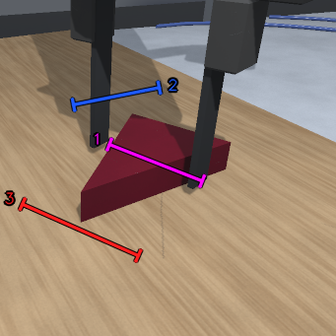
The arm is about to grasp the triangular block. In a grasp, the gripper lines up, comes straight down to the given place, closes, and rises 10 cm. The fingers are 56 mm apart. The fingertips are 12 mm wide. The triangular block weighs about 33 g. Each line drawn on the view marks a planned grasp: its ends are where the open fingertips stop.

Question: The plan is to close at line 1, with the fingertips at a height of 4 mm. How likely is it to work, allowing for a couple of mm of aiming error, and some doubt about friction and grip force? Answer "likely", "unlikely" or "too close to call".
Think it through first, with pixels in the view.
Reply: Open fingertips: (109, 144) and (202, 181)
Way in: clear.
The fingers overlap it by 11 mm from their tips.
Width at the pads: 44 mm
Once gripped, the pads press on it about 20° from head-on.
Weight: about 33 g
Center of mass: (149, 158), 4 mm horizontally from the middle of where it's gripped
The pads can hold that.
Answer: likely
